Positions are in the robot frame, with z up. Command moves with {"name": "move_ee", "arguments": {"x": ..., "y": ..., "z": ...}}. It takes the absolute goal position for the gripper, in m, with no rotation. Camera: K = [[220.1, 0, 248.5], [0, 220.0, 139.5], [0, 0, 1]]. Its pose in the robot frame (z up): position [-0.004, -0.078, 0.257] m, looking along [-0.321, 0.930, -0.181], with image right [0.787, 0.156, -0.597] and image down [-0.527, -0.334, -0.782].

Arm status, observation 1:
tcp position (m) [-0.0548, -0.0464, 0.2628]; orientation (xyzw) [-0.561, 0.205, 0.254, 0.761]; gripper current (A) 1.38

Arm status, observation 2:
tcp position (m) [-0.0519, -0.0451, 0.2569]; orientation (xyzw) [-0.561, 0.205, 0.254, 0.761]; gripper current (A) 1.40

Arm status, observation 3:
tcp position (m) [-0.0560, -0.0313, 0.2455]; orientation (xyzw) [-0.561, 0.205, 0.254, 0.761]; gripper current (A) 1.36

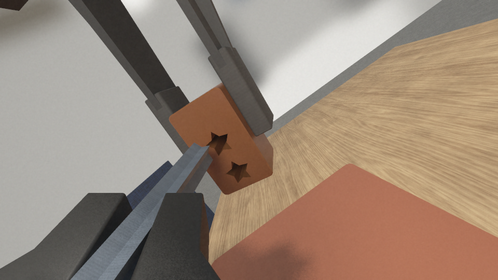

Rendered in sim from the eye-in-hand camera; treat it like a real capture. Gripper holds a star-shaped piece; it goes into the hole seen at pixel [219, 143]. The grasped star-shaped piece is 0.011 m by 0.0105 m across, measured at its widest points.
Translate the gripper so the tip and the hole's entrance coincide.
{"name": "move_ee", "arguments": {"x": -0.0503, "y": -0.0232, "z": 0.2436}}
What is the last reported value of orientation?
[-0.561, 0.205, 0.254, 0.761]
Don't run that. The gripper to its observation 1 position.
{"name": "move_ee", "arguments": {"x": -0.0548, "y": -0.0464, "z": 0.2628}}
